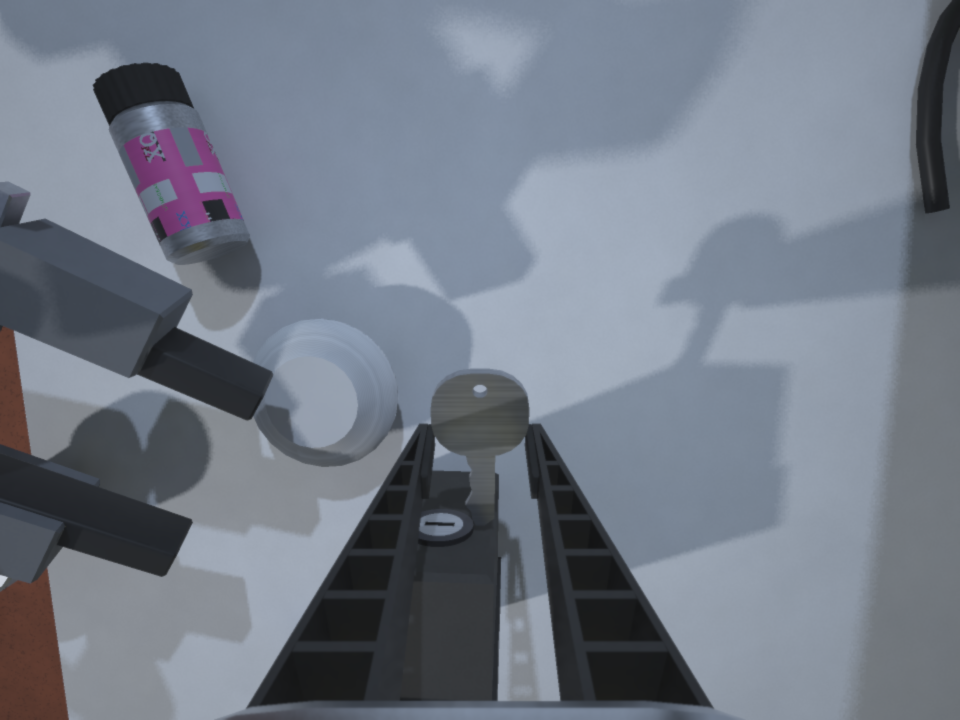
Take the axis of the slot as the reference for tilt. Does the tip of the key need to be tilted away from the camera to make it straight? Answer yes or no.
no

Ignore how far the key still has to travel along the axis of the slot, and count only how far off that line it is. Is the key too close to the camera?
Yes.

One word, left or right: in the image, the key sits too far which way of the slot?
right

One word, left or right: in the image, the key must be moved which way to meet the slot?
left

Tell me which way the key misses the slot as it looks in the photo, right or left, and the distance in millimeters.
Right, 12.6 millimeters
